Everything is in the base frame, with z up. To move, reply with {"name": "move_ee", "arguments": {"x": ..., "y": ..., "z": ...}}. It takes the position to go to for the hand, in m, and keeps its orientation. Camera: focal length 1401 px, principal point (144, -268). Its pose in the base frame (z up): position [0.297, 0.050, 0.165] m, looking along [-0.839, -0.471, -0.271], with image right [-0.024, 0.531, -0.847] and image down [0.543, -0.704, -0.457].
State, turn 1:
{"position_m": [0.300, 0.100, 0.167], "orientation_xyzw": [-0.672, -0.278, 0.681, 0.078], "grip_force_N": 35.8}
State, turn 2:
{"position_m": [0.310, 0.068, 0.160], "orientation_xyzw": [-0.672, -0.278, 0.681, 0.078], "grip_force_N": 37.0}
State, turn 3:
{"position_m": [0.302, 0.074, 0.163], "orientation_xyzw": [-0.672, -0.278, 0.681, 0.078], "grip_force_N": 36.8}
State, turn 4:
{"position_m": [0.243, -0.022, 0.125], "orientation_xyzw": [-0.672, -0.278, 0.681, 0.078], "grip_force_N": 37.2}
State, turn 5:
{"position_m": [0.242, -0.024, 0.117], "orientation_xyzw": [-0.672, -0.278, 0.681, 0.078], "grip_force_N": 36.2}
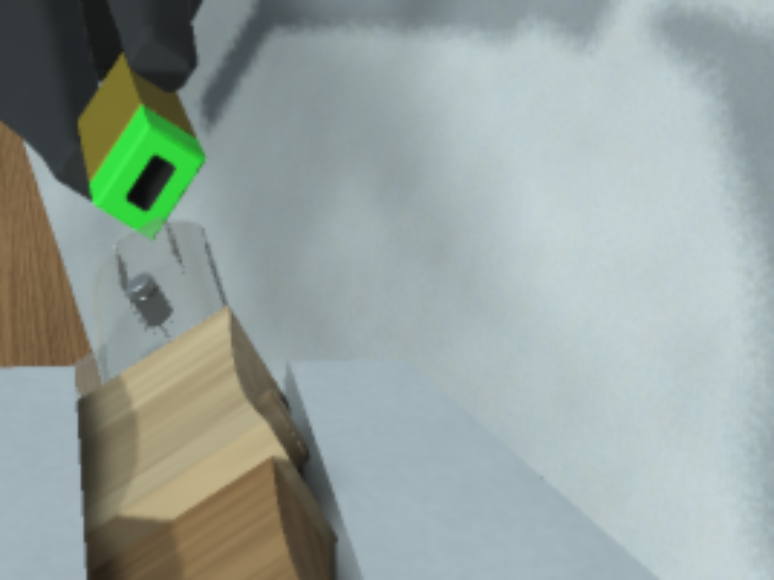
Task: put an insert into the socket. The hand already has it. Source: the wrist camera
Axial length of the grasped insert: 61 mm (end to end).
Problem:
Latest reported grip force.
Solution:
36.2 N
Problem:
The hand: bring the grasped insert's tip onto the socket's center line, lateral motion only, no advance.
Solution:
{"name": "move_ee", "arguments": {"x": 0.243, "y": -0.024, "z": 0.113}}
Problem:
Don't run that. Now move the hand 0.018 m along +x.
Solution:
{"name": "move_ee", "arguments": {"x": 0.260, "y": -0.024, "z": 0.117}}
